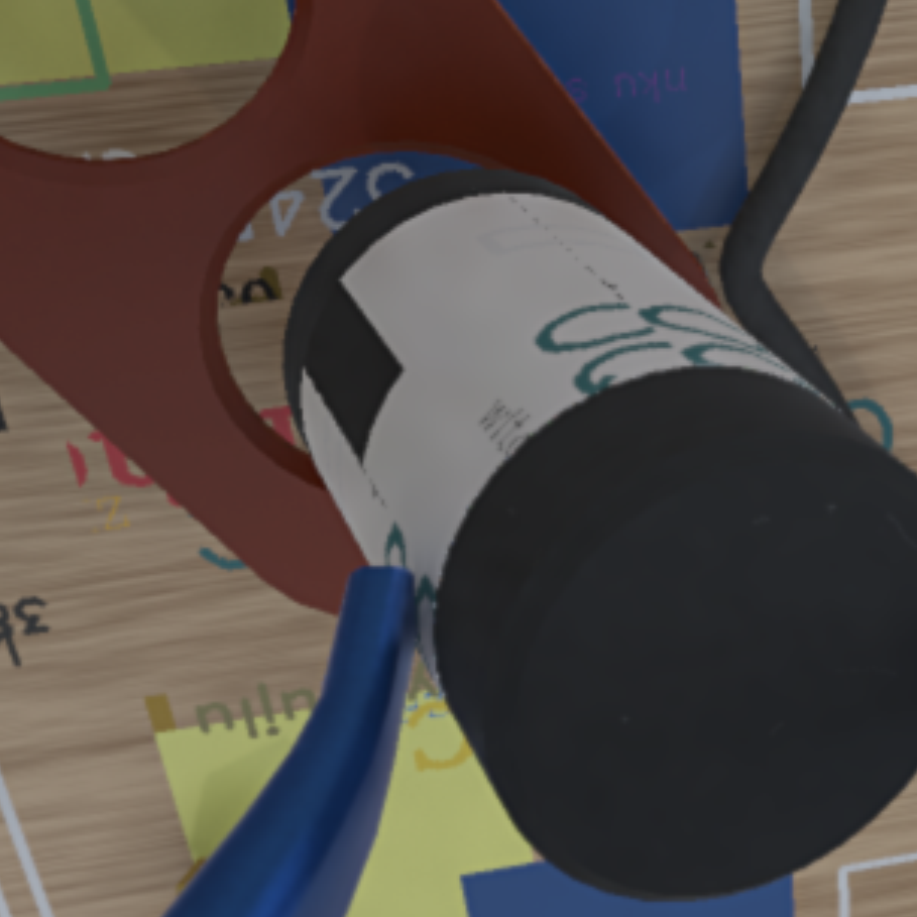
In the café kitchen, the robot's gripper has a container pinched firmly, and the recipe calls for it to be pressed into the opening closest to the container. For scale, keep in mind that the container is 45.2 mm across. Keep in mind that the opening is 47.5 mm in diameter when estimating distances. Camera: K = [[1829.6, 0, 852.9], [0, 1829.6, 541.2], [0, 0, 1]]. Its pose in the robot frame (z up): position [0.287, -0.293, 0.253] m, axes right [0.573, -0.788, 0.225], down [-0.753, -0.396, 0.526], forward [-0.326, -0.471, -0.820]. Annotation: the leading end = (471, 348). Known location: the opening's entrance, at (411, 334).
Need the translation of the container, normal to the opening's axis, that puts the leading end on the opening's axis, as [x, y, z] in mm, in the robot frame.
[-7.8, 3.3, 0.0]
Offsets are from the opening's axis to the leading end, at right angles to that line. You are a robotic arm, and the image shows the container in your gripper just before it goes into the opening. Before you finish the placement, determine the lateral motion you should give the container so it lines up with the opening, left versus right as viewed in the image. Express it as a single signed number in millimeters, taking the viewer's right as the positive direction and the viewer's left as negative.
-7.1 mm
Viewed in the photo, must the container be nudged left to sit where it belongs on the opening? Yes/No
Yes
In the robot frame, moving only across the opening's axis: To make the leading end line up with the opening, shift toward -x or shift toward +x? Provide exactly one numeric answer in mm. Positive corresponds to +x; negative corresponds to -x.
-7.8
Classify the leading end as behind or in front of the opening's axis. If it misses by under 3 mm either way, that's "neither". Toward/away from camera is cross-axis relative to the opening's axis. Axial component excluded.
In front
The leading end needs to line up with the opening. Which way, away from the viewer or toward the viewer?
Away
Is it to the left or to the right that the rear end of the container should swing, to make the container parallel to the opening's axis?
Left
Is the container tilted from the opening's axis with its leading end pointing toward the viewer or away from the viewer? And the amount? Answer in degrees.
Away, 5 degrees
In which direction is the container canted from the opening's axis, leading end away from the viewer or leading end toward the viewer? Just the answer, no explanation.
Away
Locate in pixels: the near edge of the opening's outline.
(393, 157)
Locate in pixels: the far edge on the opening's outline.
(427, 492)
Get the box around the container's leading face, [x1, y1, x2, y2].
[297, 181, 631, 503]
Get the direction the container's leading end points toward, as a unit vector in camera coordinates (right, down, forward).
[-0.44, -0.42, 0.79]
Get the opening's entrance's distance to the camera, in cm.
24.3 cm
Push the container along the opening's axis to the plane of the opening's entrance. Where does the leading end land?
(464, 297)
